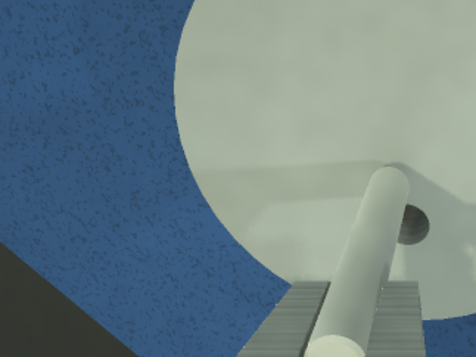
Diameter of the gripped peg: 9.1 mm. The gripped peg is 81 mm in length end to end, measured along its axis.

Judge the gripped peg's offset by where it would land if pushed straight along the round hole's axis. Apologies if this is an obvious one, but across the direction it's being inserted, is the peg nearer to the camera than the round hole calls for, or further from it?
nearer
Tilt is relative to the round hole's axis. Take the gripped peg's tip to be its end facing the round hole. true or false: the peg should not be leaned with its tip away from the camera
true
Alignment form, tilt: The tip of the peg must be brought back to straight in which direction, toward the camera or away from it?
The tip must be brought back 10.0° toward the camera.
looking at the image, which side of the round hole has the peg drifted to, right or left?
left
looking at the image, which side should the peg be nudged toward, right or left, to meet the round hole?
right
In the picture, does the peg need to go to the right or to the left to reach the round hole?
It needs to go to the right.
